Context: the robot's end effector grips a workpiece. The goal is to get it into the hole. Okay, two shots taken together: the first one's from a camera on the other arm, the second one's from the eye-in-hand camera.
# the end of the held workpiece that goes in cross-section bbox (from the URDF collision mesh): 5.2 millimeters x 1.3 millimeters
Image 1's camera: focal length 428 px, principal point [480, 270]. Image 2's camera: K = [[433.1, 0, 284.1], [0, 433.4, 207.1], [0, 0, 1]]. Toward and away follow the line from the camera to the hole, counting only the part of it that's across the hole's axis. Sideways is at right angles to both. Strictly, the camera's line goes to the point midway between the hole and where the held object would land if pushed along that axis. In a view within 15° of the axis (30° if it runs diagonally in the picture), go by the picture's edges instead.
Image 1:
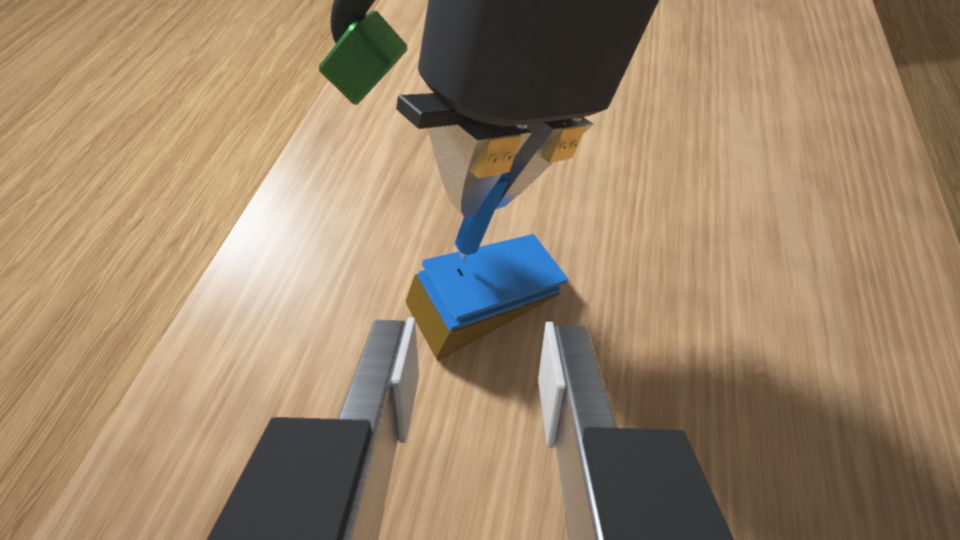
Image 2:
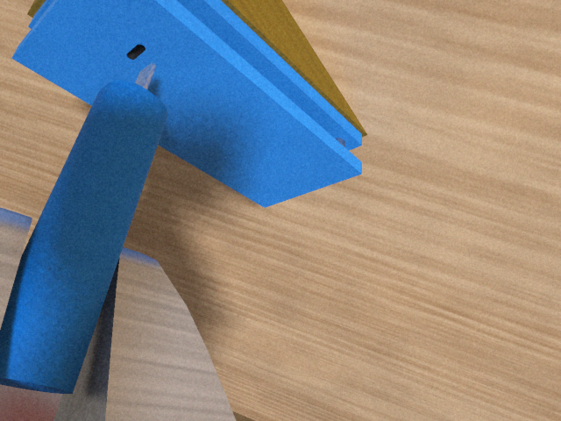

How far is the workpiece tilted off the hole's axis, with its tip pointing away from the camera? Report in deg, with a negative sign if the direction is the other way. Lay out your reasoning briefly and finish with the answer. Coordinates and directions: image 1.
If it were straight, the workpiece would be seen about 45° from end-on
It's seen about 43° from end-on
Its rear end leans 45 - 43 = 2° nearer to the camera, so its tip points further from the camera
=> 2

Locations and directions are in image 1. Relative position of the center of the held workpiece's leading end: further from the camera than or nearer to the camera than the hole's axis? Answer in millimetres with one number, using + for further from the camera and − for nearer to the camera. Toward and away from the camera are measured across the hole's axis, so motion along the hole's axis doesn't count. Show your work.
Image 1: tip at [461, 257], hole at [460, 272]
Image 2: tip at [148, 69], hole at [136, 52]
Let g be the gap along the axis, d the offset away from image 1's camera, and s the offset to the right in image 1
s ≈ -2.9 mm
In image 1 it looks 8.2 mm out along the axis: 0.68 g + 0.73 d + 0.01 s = 8.2
In image 2 it looks 2.2 mm out along the axis: 0.74 g - 0.25 d + 0.63 s = 2.2
Solving: g = 7.0 mm, d = 4.7 mm
=> 4.7

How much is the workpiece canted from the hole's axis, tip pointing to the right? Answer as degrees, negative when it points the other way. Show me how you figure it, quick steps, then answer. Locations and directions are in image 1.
Tip at [461, 257]
30 mm back along its center line: [476, 221]
If it were straight, that would be at [478, 221]
The difference has a component of 2.3 px to the left
At about 1.91 px/mm, that's 2.3 / 1.91 = 1.2 mm
Its rear end leans asin(1.2 / 30) = 2° that way, so its tip points to the right
=> 2

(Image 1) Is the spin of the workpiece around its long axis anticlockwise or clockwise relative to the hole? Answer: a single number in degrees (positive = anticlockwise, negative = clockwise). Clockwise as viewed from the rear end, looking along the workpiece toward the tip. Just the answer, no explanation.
-1

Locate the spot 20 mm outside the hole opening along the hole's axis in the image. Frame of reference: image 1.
[471, 250]

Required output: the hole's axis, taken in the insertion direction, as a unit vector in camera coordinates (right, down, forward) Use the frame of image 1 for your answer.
[-0.33, 0.62, 0.71]

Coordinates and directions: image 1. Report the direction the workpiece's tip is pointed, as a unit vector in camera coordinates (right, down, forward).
[-0.28, 0.61, 0.74]

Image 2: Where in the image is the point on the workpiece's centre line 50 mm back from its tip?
[55, 298]

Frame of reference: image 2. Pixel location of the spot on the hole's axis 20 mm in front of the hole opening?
[111, 123]

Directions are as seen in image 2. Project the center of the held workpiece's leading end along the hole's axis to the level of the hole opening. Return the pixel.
[155, 45]

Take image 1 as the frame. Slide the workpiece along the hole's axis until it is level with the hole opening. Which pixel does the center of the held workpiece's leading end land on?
[458, 265]
